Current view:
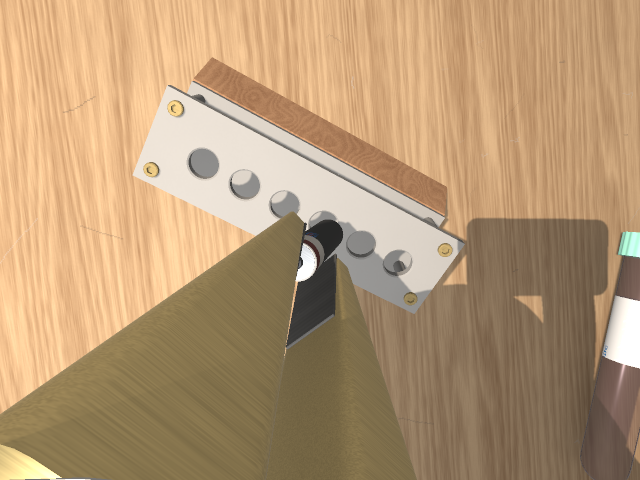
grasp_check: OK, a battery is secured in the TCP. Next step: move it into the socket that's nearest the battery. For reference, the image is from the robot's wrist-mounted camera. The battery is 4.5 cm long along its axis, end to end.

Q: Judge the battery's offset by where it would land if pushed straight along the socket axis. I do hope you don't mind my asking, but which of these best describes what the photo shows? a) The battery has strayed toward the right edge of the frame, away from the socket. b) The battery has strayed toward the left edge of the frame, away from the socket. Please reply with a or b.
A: a

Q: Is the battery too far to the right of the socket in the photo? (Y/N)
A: Y

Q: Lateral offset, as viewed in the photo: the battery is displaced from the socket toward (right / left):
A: Right

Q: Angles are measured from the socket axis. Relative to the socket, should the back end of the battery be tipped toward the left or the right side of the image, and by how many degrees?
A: Toward the right side, 11 degrees

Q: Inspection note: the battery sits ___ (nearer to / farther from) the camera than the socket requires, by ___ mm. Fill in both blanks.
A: Nearer to, 2 mm

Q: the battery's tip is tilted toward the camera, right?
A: no

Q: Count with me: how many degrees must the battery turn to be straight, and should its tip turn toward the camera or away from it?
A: 12 degrees, toward the camera.
